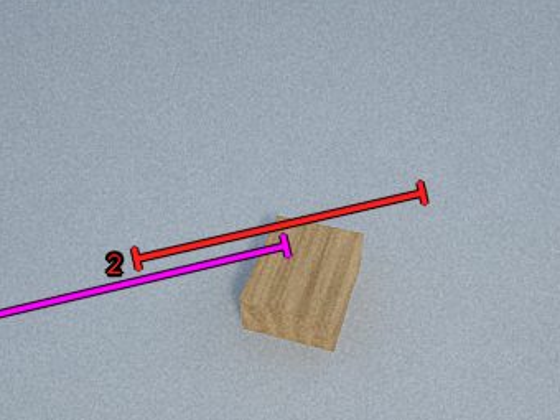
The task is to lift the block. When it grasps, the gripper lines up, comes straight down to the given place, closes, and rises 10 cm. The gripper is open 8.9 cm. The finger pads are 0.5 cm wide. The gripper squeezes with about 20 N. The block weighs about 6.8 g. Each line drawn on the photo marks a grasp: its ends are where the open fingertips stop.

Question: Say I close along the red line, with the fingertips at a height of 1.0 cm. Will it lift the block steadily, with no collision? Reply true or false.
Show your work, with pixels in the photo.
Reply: Open fingertips: (136, 258) and (422, 193)
Way in: clear.
The fingers overlap it by 0.4 cm from their tips.
They only catch its edge, so the first finger pushes it aside.
Answer: false
